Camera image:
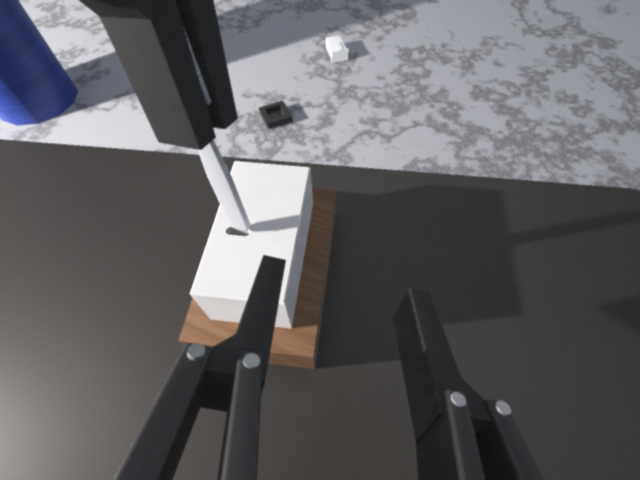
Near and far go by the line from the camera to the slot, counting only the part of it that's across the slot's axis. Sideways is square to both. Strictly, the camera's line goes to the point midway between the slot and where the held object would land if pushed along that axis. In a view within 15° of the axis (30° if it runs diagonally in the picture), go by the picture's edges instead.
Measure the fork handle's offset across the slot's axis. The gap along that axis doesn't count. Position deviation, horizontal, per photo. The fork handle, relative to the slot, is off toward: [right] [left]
Right

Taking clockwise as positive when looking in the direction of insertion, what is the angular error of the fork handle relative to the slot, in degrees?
11°

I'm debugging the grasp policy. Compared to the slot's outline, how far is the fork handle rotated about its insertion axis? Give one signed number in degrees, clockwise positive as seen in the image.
11°

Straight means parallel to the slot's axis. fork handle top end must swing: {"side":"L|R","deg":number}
{"side":"R","deg":2}

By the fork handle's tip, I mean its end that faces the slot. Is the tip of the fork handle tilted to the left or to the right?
The tip is tilted to the right.

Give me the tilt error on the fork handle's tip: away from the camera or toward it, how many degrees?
Toward the camera, 4°

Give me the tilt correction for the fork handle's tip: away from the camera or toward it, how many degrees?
Away from the camera, 4°
